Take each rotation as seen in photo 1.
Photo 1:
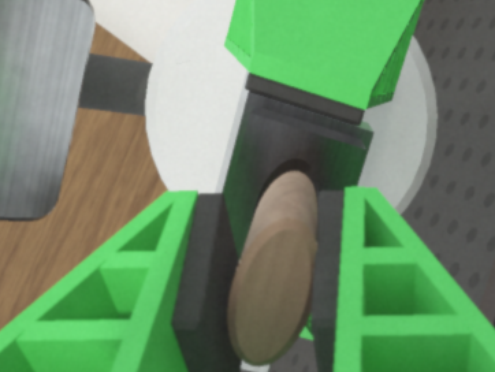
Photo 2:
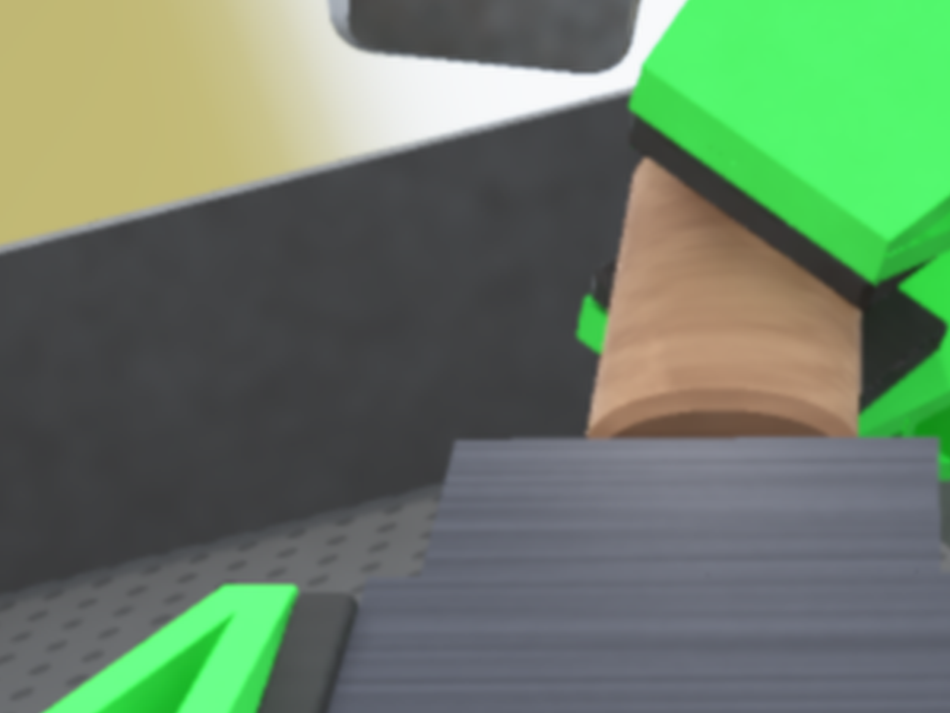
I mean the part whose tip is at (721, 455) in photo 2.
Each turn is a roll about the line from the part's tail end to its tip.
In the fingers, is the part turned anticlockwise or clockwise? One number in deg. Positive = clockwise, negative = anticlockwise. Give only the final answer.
19
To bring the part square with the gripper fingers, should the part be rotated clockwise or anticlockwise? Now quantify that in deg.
19° anticlockwise
